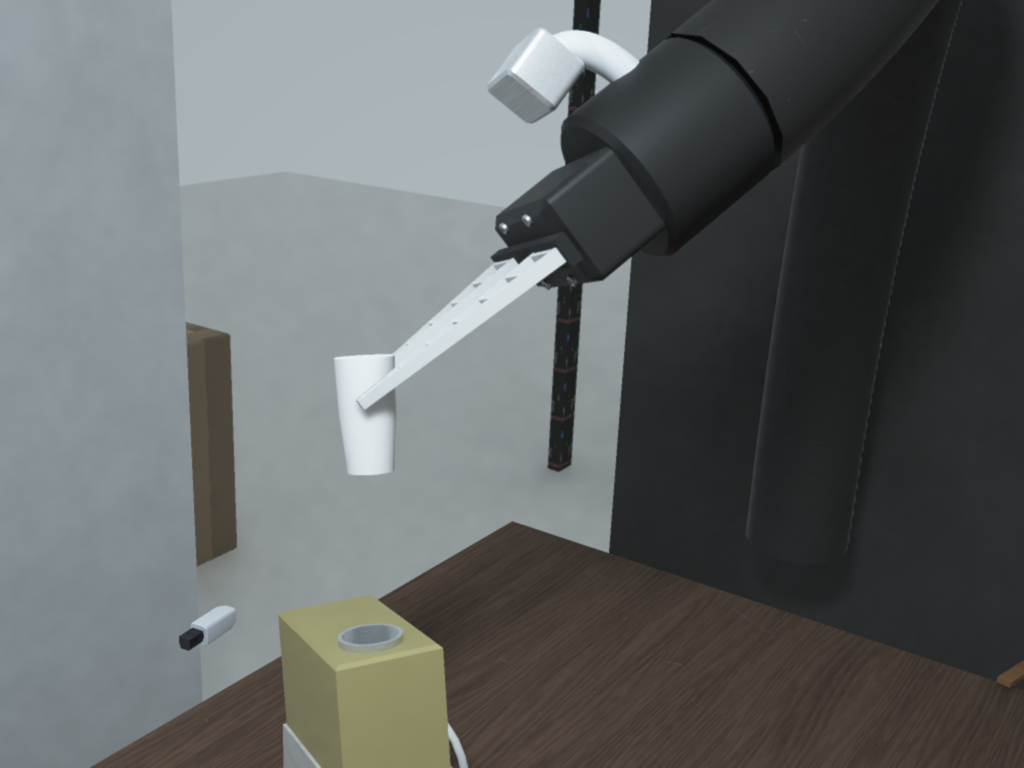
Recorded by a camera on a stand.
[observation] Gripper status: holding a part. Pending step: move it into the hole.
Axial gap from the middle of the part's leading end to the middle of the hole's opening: 65 mm
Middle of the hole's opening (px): (370, 634)
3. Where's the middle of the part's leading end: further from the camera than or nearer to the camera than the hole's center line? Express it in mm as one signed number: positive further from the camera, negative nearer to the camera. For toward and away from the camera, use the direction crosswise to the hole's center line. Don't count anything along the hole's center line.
0
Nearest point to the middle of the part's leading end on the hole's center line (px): (358, 472)
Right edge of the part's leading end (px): (394, 469)
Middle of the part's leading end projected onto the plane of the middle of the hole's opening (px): (382, 633)
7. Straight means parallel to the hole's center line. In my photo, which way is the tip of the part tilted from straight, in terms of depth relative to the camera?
Toward the camera
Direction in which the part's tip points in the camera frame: [0.05, 1.00, 0.08]
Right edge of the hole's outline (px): (399, 631)
